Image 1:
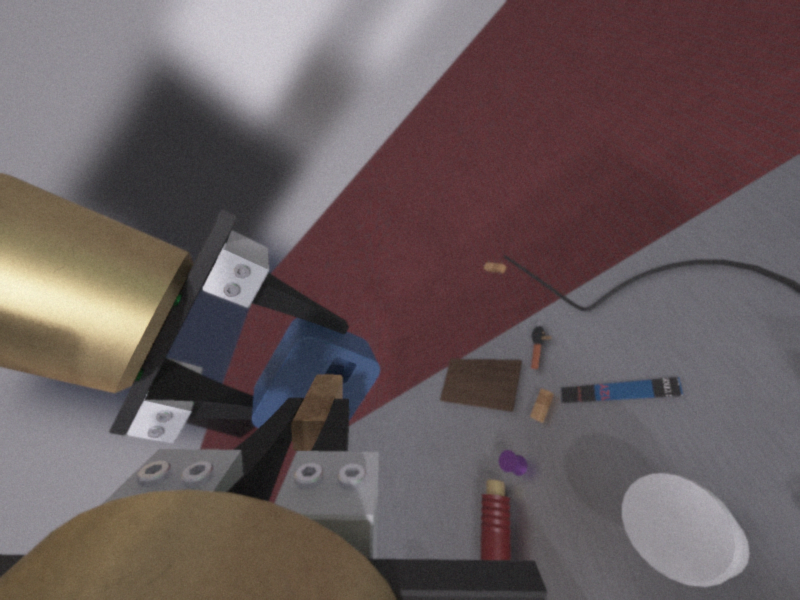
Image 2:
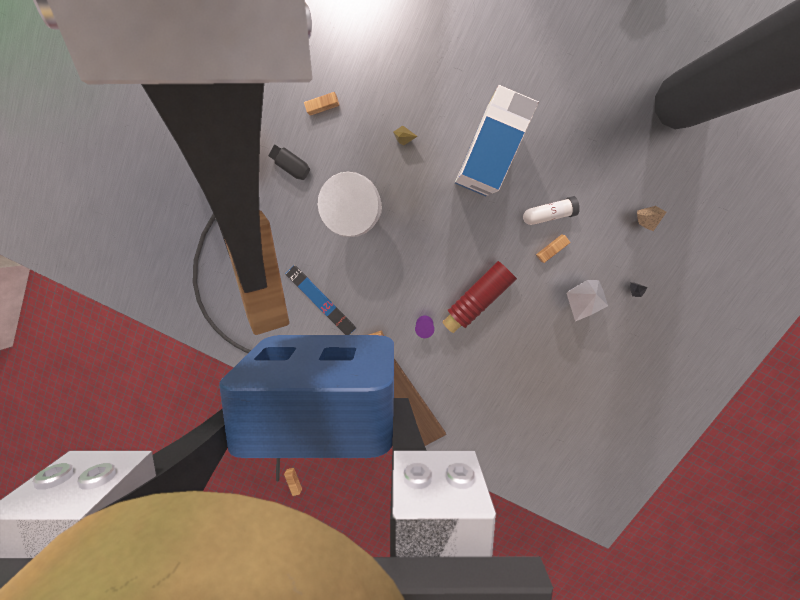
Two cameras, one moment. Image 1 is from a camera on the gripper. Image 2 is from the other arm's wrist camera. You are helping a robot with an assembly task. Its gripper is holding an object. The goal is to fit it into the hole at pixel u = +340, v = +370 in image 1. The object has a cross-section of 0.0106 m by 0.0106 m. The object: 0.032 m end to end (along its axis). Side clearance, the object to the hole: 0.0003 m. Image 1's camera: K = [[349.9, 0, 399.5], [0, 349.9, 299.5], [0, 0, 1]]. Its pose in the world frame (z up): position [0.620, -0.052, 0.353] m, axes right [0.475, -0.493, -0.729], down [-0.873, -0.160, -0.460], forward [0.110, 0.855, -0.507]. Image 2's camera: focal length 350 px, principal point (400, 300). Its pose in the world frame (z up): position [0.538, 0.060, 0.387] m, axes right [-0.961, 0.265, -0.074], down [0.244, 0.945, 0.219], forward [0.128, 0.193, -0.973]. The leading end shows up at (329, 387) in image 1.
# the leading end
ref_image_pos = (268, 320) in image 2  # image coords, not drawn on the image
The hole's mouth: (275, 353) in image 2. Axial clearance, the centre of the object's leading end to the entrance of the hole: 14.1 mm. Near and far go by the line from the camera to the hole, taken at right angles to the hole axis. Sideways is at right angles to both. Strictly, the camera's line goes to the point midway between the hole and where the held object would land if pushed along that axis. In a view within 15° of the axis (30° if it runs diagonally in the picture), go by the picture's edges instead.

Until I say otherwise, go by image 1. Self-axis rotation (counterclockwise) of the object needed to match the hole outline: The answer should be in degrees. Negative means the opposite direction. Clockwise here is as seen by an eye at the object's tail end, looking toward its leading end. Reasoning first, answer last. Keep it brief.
Across its leading end, its midline runs from (315, 386) to (342, 387)
Matched to the hole, that would run from (317, 380) to (340, 393)
So it's rolled about 31° counterclockwise
Answer: -31
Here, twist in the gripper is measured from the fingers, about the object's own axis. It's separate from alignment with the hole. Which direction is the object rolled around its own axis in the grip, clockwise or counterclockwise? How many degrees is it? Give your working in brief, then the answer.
Across its leading end, its midline runs from (315, 386) to (342, 387)
Square in the fingers, that would run from (315, 386) to (342, 387)
So it's rolled about 0°
Answer: 0 deg
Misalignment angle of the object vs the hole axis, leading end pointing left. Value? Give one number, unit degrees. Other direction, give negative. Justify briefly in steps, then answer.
Leading end at (329, 387)
30 mm back along its center line: (311, 431)
If it were straight, that would be at (342, 442)
The difference has a component of 27.3 px left
At about 3.28 px/mm, that's 27.3 / 3.28 = 8.3 mm
Its tail end leans asin(8.3 / 30) = 16° that way, so its leading end points right
Answer: -16
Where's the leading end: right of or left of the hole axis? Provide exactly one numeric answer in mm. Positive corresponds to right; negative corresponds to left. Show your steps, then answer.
Leading end at (329, 387), hole at (340, 370)
Gap along the axis ≈ 14.1 mm
Pushed straight in, it lands at (324, 367)
Its miss has a component of 14.7 px left
Scale that way ≈ 2.35 px/mm
Offset = 14.7 / 2.35 = 6.3 mm
Answer: -6.3
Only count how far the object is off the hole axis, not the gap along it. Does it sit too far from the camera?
No.
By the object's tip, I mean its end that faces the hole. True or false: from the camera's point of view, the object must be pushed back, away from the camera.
True
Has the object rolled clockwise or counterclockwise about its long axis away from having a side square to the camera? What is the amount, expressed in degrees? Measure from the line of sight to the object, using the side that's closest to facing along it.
counterclockwise, 21 deg
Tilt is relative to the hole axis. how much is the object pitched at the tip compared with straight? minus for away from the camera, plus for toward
-14°
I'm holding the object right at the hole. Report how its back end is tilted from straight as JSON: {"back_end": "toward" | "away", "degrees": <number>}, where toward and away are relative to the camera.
{"back_end": "toward", "degrees": 14}
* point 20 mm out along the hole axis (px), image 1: (349, 398)
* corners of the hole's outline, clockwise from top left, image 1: (335, 356), (357, 364), (345, 384), (322, 376)
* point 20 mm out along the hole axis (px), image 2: (270, 295)
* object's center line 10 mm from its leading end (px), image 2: (261, 293)
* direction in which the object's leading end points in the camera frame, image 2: [-0.03, 0.81, 0.58]
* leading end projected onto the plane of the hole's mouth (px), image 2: (272, 362)
